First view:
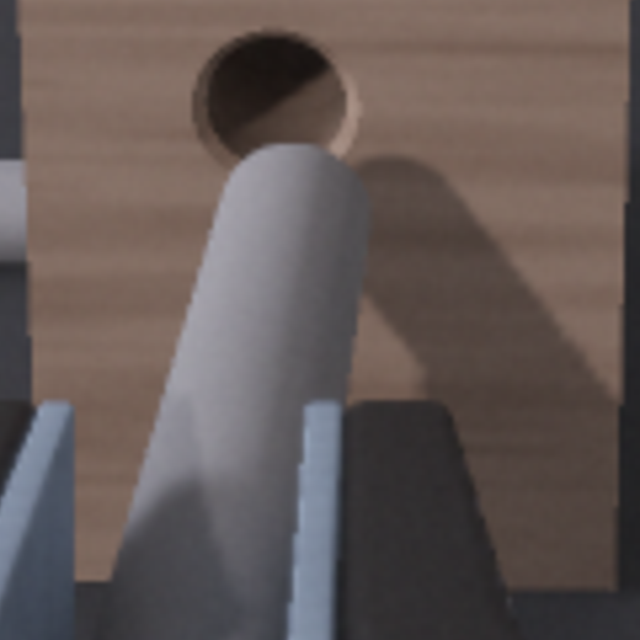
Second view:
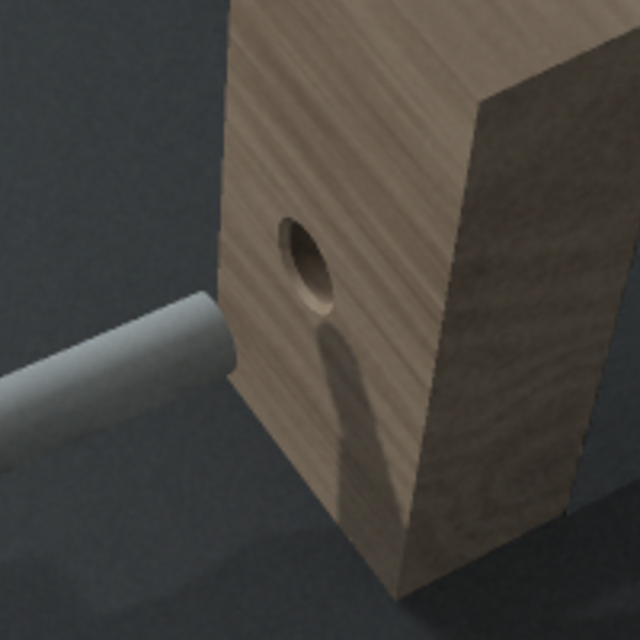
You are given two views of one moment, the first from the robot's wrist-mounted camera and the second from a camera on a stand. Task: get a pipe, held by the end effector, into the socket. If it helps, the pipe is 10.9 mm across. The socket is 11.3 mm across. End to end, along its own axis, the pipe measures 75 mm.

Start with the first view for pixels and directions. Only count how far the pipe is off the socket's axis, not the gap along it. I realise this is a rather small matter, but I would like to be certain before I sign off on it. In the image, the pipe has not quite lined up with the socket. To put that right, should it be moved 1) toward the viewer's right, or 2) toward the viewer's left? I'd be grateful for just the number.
2

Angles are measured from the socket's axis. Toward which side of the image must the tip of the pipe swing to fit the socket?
Left

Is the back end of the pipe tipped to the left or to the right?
left
